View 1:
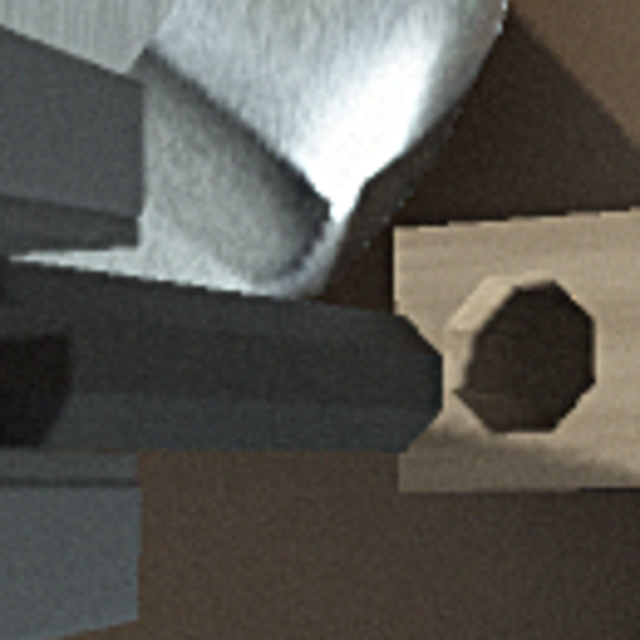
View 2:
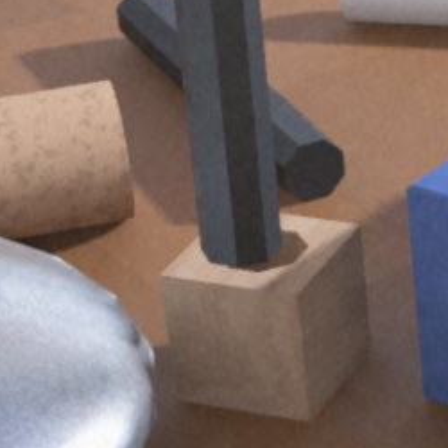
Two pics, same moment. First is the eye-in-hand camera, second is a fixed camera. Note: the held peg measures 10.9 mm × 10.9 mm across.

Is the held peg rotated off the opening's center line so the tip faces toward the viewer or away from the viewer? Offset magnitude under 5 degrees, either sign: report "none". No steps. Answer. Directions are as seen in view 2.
none
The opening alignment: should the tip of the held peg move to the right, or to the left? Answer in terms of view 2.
Right
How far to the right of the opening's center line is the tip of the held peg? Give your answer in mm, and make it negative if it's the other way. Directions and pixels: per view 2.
-2.8
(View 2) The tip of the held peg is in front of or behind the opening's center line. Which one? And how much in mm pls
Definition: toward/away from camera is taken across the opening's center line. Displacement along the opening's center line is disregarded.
In front, 9.7 mm
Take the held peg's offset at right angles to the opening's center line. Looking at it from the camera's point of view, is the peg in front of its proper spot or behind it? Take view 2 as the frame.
front
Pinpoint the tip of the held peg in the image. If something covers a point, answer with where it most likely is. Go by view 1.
(379, 384)
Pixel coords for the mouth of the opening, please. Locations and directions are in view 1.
(519, 354)
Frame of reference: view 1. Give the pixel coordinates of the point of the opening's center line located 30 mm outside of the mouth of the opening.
(360, 328)
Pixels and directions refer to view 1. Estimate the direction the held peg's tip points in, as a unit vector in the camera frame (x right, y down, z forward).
[0.44, 0.03, 0.90]
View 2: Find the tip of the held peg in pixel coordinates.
(241, 248)
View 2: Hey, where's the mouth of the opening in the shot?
(261, 249)
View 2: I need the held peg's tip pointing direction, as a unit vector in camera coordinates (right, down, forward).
[0.00, 0.89, 0.46]
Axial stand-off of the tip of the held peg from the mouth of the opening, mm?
5.9 mm
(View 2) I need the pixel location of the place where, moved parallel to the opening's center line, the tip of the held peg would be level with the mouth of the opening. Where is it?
(245, 283)
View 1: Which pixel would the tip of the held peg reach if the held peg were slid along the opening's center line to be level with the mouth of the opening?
(409, 387)
